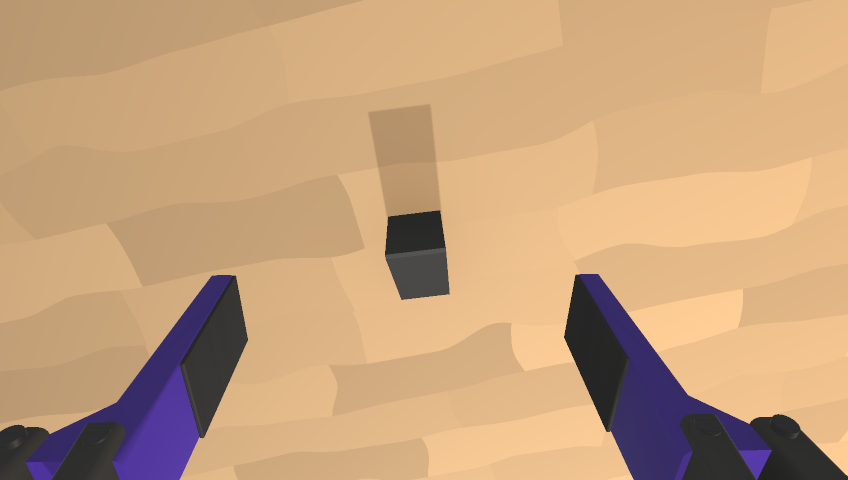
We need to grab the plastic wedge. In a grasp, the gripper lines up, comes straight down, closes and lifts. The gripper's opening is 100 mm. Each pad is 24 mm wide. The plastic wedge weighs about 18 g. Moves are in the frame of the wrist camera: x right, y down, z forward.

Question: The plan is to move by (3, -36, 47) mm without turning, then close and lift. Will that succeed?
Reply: No.

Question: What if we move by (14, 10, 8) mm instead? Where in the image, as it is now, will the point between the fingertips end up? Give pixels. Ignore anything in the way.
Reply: (452, 335)

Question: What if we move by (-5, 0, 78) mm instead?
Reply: (401, 284)

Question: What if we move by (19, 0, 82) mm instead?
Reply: (453, 283)

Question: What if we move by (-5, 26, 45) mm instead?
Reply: (398, 357)
